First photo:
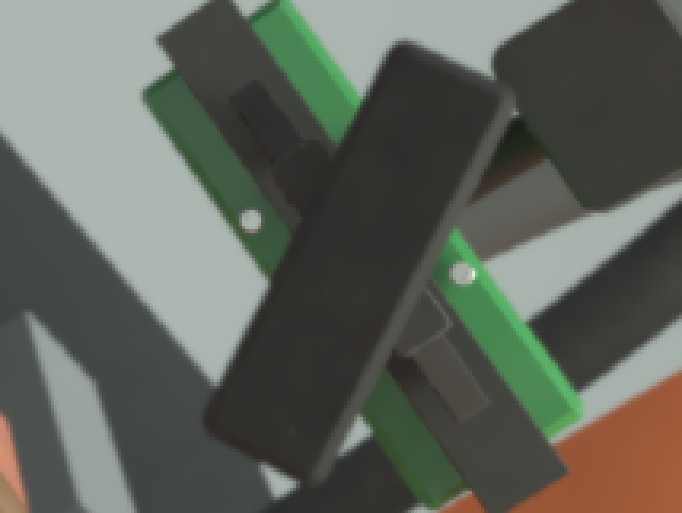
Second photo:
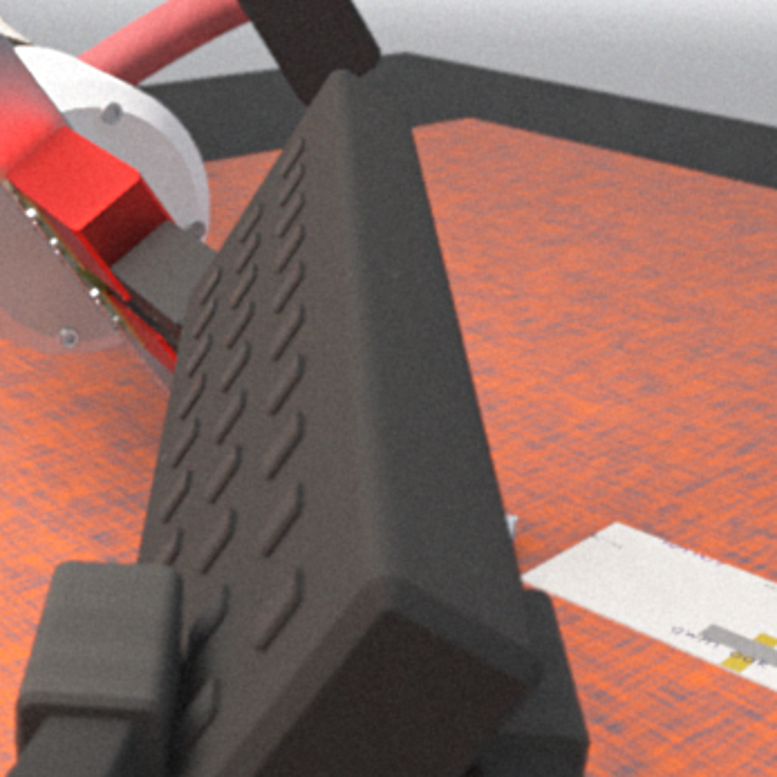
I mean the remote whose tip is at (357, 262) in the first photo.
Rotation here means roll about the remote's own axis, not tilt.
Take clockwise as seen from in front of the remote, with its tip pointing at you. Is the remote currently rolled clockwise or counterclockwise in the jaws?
counterclockwise

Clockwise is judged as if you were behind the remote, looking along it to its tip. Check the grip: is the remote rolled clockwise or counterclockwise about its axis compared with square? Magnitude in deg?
clockwise, 29°
